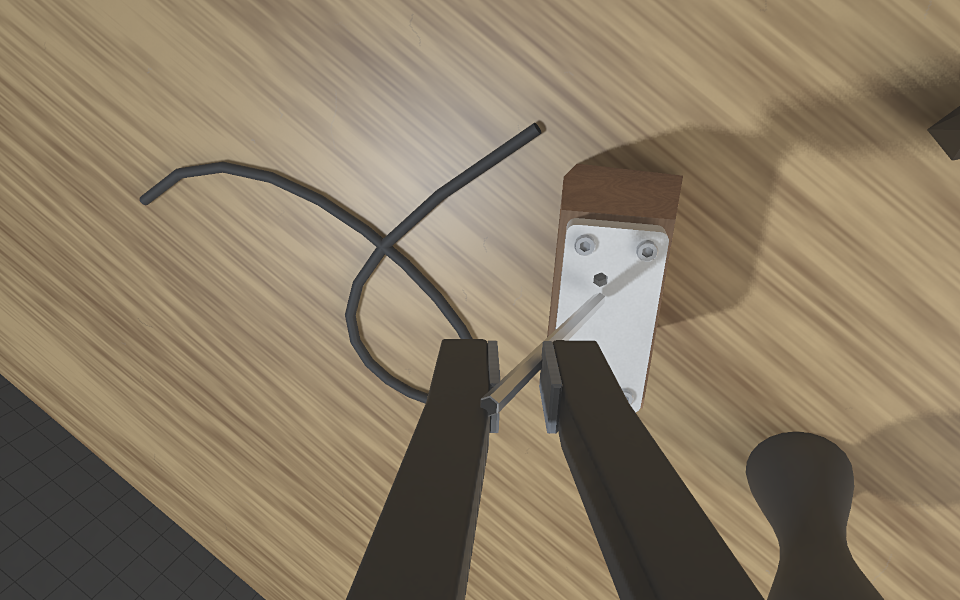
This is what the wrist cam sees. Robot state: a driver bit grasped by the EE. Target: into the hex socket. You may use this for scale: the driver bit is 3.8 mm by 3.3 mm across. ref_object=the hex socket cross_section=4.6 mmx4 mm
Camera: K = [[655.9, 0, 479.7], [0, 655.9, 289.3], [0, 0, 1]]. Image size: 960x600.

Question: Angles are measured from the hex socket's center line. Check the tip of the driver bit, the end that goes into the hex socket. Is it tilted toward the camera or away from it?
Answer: Away from it

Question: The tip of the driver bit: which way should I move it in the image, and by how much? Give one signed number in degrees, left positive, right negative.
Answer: 13.8°

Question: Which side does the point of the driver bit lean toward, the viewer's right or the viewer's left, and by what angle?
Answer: The viewer's right, 13.8°

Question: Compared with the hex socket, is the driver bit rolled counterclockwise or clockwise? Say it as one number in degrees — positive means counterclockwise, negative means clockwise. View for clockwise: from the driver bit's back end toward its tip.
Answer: +1.3

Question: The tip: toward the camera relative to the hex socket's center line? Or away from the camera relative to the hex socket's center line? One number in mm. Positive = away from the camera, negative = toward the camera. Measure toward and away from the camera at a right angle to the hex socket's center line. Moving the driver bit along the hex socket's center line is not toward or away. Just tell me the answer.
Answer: +4.3

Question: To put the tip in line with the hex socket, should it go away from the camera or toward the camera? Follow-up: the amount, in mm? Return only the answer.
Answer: toward, 4.3 mm

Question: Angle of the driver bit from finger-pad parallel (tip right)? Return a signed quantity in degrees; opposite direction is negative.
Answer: +24.2

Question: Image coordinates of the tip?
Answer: (599, 298)

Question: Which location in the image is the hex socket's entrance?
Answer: (600, 279)

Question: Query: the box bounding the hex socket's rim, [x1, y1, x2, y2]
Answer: [593, 272, 607, 286]

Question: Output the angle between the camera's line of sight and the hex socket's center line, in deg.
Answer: 21.1°

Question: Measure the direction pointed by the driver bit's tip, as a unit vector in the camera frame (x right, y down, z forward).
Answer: [0.39, -0.21, 0.90]

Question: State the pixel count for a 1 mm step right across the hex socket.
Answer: 3.6

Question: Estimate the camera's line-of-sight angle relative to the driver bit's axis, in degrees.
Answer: 18.2°

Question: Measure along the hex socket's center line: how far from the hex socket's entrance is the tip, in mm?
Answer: 3.6 mm

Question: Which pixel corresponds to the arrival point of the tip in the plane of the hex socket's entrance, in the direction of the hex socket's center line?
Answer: (598, 293)

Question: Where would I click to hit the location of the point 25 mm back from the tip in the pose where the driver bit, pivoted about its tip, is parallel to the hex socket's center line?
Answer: (602, 337)
